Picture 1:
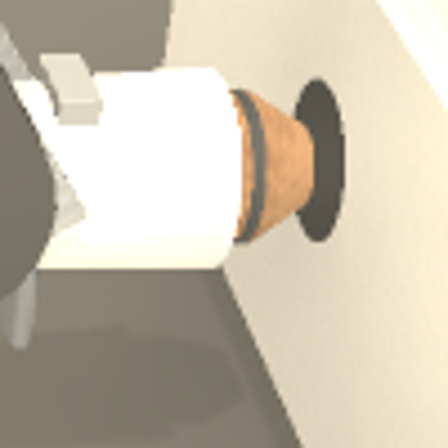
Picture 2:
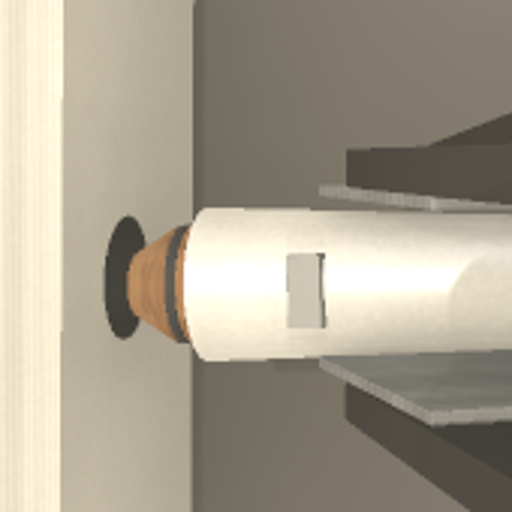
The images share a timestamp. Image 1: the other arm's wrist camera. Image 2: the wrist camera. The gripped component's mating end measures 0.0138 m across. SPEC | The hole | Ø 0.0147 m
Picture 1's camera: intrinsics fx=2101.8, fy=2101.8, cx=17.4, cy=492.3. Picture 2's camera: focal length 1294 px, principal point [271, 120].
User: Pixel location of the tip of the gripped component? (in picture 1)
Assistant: [298, 164]
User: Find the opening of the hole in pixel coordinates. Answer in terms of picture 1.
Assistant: [316, 160]
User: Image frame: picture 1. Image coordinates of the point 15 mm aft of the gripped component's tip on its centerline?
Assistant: [140, 170]
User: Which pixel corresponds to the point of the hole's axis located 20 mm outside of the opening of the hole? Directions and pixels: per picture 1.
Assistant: [101, 168]
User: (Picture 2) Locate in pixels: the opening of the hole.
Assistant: [127, 277]
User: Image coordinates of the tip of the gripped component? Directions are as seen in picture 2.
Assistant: [139, 284]
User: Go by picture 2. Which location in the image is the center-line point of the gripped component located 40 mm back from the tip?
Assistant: [476, 281]
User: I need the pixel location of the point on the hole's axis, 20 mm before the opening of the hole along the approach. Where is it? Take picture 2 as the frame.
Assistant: [290, 282]
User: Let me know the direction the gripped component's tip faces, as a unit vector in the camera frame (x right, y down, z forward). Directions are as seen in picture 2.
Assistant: [-0.96, 0.04, 0.28]
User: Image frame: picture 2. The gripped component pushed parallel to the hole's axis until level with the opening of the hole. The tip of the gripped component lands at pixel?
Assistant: [129, 284]
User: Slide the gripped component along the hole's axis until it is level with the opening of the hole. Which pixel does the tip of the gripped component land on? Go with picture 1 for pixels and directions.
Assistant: [311, 164]
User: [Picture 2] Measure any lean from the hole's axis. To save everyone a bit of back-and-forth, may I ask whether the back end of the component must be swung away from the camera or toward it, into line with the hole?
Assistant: Away
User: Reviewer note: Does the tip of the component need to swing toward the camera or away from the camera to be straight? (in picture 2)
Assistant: The tip needs to swing 1.6° toward the camera.
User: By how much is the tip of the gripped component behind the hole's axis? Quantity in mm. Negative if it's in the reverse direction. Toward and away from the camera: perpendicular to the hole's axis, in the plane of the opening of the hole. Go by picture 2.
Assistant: 1.1
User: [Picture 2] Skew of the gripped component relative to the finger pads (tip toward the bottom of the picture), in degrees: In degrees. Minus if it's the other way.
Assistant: 2.4
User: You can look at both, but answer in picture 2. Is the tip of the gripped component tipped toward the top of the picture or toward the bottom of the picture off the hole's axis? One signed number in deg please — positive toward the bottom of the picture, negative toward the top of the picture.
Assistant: 2.2
